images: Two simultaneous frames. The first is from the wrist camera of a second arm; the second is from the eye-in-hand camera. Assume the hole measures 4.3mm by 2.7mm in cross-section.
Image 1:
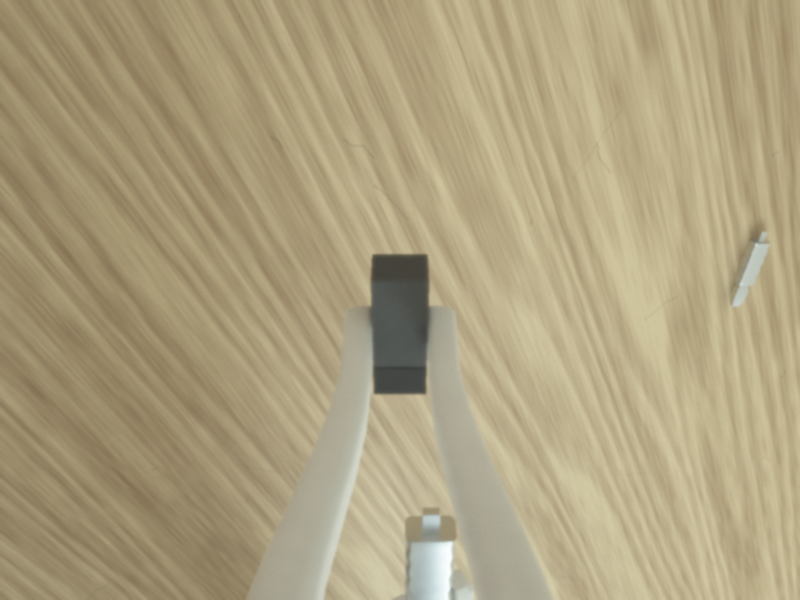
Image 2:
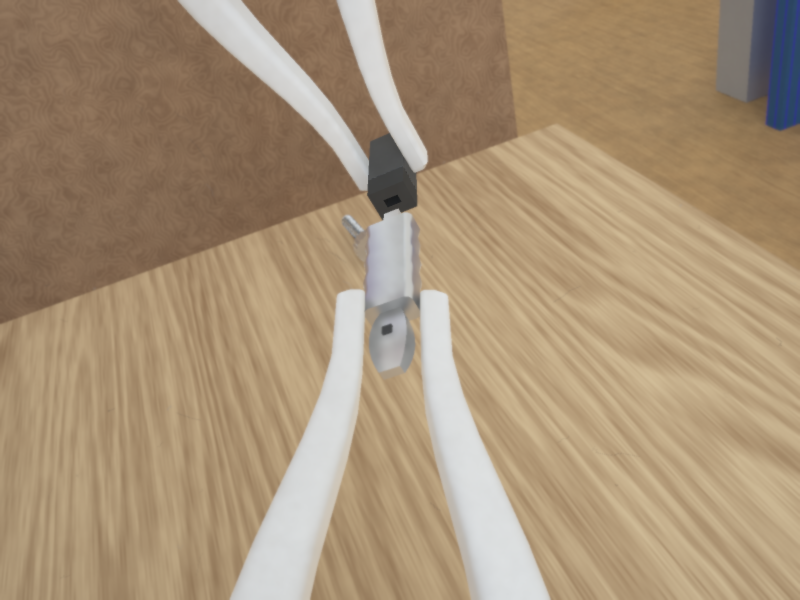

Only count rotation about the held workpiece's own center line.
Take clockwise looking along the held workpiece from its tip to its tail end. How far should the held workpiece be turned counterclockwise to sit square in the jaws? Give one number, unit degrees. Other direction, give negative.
+26

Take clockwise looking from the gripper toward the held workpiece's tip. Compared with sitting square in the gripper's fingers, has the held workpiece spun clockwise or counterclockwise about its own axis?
counterclockwise

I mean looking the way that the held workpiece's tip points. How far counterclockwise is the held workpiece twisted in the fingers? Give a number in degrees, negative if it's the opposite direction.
+26

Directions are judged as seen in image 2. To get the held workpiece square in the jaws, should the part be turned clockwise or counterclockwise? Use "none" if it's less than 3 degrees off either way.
clockwise
